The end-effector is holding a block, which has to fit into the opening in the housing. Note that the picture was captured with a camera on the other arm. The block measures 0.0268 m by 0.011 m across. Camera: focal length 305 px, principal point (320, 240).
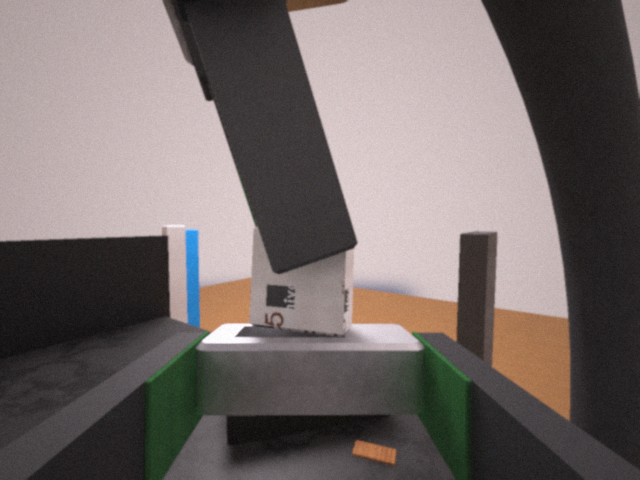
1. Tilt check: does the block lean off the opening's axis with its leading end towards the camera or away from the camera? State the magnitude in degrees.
0°
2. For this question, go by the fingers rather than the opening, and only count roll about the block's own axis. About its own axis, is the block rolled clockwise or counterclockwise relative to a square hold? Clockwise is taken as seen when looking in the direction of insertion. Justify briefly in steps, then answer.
Across its leading end, its midline runs from (260, 322) to (345, 332)
Square in the fingers, that would run from (255, 327) to (344, 326)
So it's rolled about 30° clockwise
Answer: clockwise
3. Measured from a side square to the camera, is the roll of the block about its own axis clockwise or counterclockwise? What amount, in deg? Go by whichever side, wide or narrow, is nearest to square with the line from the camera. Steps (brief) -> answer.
Across its leading end, its midline runs from (260, 322) to (345, 332)
Square to the camera, that would run from (255, 325) to (345, 328)
So it's rolled about 20° clockwise
Answer: clockwise, 20°
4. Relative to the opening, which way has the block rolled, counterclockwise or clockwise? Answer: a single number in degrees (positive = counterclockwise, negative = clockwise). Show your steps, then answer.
Across its leading end, its midline runs from (260, 322) to (345, 332)
Matched to the opening, that would run from (256, 325) to (345, 328)
So it's rolled about 18° clockwise
Answer: -18
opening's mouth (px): (291, 331)
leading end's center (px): (301, 327)
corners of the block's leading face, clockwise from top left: (252, 325), (268, 319), (348, 328), (340, 336)
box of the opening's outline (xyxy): [232, 326, 345, 337]
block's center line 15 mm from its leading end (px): (303, 273)
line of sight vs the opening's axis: 76°
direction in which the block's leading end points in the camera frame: [-0.04, 1.00, -0.04]
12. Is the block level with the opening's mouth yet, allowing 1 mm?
yes
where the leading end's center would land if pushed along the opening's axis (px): (301, 329)
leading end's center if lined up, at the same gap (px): (291, 329)
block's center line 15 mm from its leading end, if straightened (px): (301, 273)
